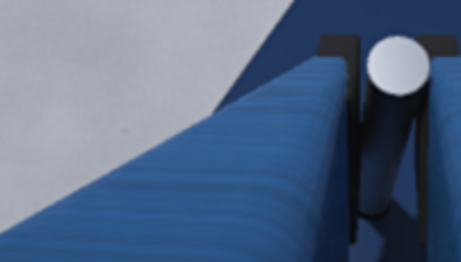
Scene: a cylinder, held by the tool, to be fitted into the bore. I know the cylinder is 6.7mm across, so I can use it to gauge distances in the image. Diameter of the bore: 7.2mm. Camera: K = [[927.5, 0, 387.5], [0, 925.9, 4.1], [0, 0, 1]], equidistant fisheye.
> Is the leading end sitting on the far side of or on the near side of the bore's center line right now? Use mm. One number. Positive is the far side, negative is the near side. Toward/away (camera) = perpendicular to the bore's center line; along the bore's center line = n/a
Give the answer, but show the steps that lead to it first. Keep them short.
Leading end at (371, 196), bore at (370, 203)
Gap along the axis ≈ 2.5 mm
Pushed straight in, it lands at (370, 202)
Its miss has a component of 0.8 px to the far side
Scale that way ≈ 4.95 px/mm
Offset = 0.8 / 4.95 = 0.2 mm
Answer: 0.2
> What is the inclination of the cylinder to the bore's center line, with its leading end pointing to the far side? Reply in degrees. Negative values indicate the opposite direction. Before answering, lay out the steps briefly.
Leading end at (371, 196)
50 mm back along its center line: (389, 112)
If it were straight, that would be at (393, 29)
The difference has a component of 75.8 px to the near side
At about 6.36 px/mm, that's 75.8 / 6.36 = 11.9 mm
Its rear end leans asin(11.9 / 50) = 14° that way, so its leading end points to the far side
Answer: 14
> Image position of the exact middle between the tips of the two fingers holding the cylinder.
(387, 101)
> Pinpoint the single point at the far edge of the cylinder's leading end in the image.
(373, 178)
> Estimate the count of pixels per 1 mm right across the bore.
5.6
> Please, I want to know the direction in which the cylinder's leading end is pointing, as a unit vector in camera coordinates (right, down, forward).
[-0.06, 0.41, 0.91]
